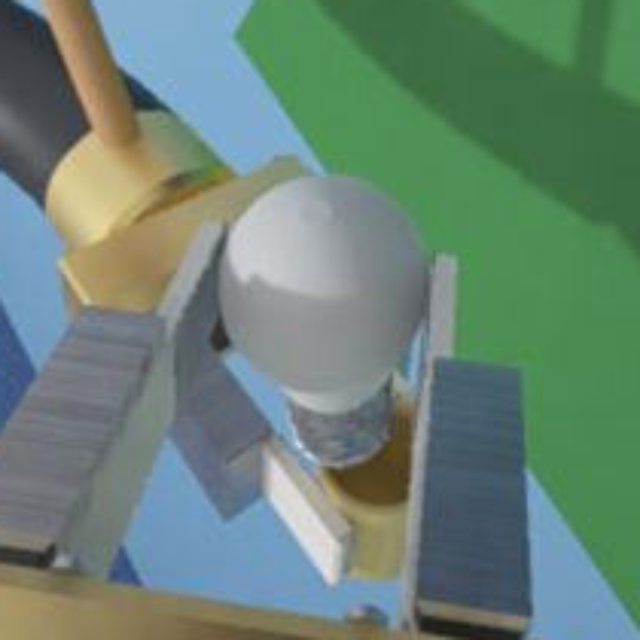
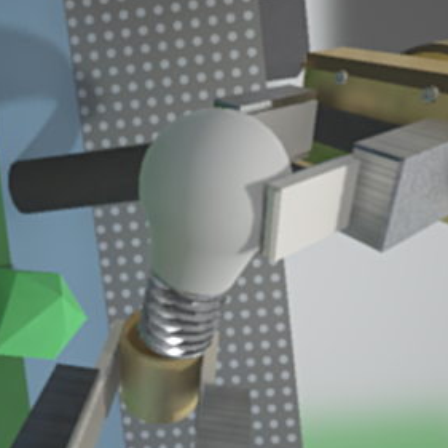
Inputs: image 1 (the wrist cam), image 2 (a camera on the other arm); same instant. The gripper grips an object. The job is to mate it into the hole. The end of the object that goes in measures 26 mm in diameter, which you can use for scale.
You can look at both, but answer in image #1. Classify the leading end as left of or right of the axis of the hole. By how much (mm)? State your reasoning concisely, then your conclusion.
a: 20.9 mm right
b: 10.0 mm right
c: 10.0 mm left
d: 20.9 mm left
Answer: Leading end at [342, 415], hole at [380, 449]
Gap along the axis ≈ 7.7 mm
Pushed straight in, it lands at [341, 434]
Its miss has a component of 40.8 px left
Scale that way ≈ 4.08 px/mm
Offset = 40.8 / 4.08 = 10.0 mm
=> c

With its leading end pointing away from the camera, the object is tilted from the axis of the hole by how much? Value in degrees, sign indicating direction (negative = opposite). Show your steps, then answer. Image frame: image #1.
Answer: If it were straight, the object would be seen about 34° from end-on
It's seen about 28° from end-on
Its back end leans 34 - 28 = 6° towards the camera, so its leading end points away from the camera
=> 6

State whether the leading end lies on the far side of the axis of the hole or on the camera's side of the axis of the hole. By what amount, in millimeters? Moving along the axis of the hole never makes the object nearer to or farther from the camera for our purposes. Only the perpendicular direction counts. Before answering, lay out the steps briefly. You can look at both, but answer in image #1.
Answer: Image #1: leading end at [342, 415], hole at [380, 449]
Image #2: leading end at [175, 332], hole at [163, 330]
Let g be the gap along the axis, d the offset away from image #1's camera, and s the offset to the right in image #1
s ≈ -10.0 mm
In image #1 it looks 6.2 mm out along the axis: 0.54 g + 0.84 d + 0.03 s = 6.2
In image #2 it looks -0.5 mm out along the axis: 0.76 g - 0.4 d + 0.52 s = -0.5
Solving: g = 7.7 mm, d = 2.8 mm
=> far side, 2.8 mm

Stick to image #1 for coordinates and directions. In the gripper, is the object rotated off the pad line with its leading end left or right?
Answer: right
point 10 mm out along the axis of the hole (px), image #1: [383, 424]
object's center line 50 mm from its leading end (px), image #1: [326, 290]
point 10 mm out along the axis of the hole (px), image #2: [164, 308]
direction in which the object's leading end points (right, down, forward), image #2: [-0.23, 0.87, 0.44]
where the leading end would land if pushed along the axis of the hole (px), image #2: [173, 350]

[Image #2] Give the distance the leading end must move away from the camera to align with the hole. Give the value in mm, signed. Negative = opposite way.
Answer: 9.6

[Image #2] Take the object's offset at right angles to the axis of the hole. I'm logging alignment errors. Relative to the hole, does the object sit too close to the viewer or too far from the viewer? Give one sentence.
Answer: It sits too close to the viewer.
